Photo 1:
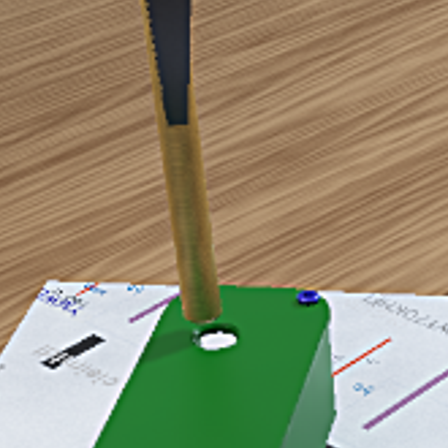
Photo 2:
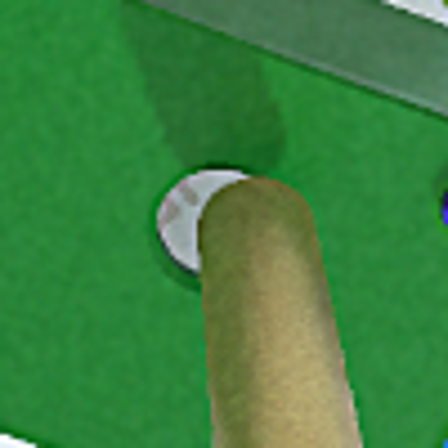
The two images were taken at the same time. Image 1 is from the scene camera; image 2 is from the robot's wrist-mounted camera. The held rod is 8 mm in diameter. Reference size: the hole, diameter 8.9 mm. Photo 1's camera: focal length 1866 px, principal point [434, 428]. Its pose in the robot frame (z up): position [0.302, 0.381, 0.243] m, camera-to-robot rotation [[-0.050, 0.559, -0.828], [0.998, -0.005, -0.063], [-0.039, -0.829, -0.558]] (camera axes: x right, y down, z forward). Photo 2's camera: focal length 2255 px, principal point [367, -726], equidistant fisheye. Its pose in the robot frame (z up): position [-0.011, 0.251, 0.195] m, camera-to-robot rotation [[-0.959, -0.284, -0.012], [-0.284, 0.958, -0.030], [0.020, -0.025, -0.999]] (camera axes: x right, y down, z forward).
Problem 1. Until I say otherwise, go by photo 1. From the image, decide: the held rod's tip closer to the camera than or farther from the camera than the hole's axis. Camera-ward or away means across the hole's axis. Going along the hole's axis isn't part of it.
Farther
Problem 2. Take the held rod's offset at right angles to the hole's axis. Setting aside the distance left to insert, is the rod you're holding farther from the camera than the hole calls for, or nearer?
Farther
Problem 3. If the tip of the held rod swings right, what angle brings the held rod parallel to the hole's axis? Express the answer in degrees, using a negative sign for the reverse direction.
0
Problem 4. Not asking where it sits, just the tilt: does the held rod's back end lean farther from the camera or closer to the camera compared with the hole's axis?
Farther
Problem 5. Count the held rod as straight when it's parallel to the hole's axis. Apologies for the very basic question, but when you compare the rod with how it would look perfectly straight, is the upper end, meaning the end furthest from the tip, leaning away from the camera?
Yes
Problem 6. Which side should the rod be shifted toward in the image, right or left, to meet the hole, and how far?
Right, 2 mm
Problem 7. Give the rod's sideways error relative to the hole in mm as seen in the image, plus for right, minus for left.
-2 mm
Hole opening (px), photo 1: [215, 335]
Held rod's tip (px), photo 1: [203, 317]
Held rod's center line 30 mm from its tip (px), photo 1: [185, 180]
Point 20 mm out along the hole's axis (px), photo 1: [205, 249]
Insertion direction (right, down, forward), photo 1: [0.04, 0.83, 0.56]
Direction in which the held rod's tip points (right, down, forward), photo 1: [0.06, 0.87, 0.49]
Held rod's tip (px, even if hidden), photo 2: [255, 224]
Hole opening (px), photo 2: [220, 231]
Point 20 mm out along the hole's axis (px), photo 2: [206, 354]
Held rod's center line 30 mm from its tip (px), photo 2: [284, 426]
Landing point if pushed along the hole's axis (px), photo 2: [256, 207]
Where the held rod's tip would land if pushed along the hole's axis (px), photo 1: [205, 330]
